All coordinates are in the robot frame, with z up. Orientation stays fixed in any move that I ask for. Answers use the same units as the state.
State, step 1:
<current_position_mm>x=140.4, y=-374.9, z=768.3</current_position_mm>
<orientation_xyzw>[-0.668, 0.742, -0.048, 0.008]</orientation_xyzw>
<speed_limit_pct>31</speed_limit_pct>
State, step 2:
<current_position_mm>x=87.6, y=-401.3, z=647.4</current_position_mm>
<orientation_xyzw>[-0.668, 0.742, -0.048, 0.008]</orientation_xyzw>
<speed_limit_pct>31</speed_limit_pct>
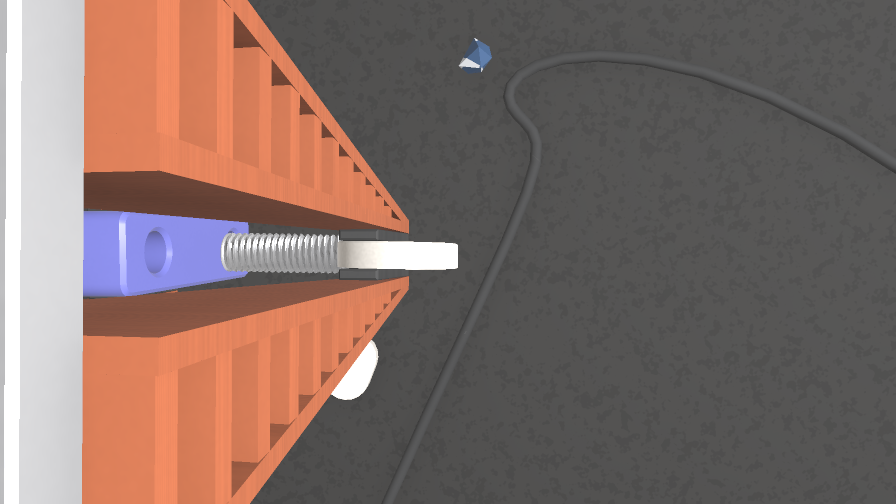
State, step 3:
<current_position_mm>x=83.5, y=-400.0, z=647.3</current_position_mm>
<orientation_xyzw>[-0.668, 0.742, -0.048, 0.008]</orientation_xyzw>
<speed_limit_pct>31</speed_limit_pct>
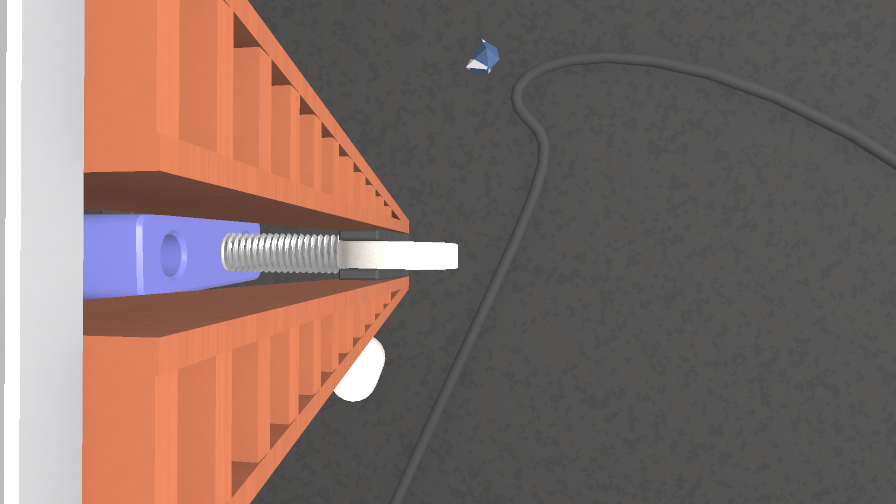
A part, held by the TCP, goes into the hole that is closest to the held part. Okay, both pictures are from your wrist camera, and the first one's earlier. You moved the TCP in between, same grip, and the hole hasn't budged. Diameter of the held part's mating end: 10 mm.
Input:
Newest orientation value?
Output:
[-0.668, 0.742, -0.048, 0.008]

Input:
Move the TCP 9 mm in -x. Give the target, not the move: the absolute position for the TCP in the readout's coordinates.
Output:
x=74.5, y=-400.0, z=647.3
